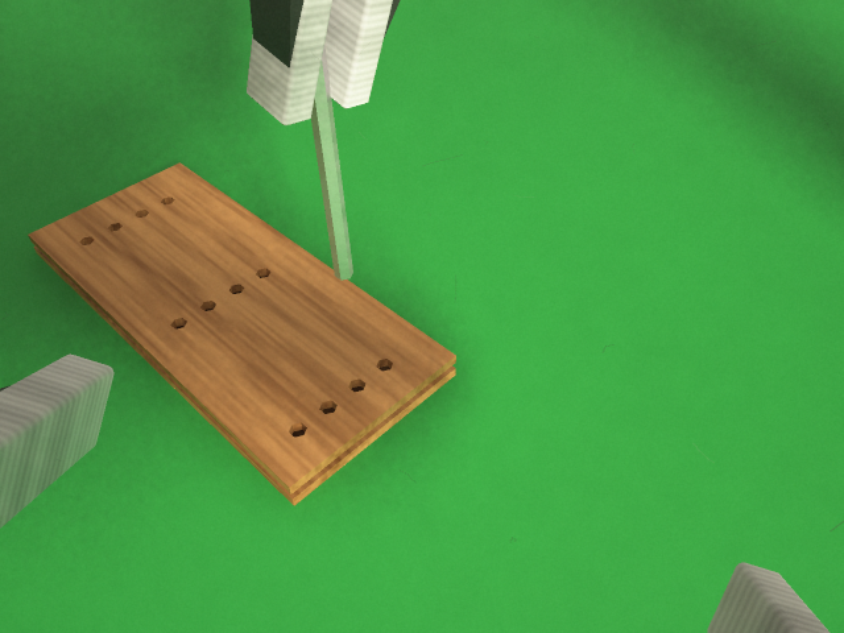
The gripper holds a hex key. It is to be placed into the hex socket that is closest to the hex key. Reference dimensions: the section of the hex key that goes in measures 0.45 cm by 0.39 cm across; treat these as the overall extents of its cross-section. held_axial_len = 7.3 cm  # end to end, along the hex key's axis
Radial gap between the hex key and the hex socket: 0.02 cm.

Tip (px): (344, 274)
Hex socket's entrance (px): (357, 385)
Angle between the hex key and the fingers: 17°
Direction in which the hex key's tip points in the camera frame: [0.03, 0.70, 0.72]
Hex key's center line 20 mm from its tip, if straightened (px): (336, 205)
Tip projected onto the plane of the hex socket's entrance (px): (356, 383)
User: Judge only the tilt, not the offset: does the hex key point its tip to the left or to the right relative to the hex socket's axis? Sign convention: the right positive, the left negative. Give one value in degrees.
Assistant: 1
